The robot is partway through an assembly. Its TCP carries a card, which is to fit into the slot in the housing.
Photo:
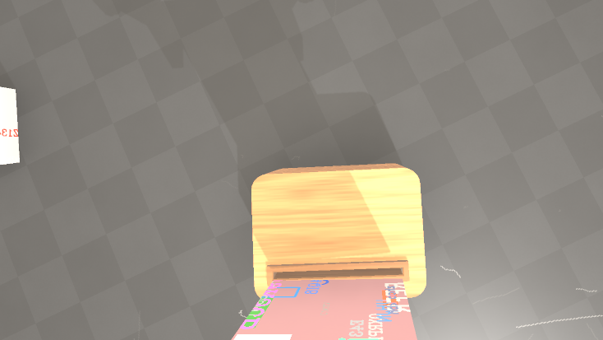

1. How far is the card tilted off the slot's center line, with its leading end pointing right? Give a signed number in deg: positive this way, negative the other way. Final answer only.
3
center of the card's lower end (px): (336, 280)
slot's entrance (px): (337, 273)
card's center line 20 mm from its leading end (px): (331, 301)
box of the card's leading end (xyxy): [276, 278, 399, 282]
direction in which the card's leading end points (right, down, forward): [0.10, 0.07, 0.99]
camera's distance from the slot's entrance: 17.0 cm
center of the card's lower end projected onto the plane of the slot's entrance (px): (337, 275)
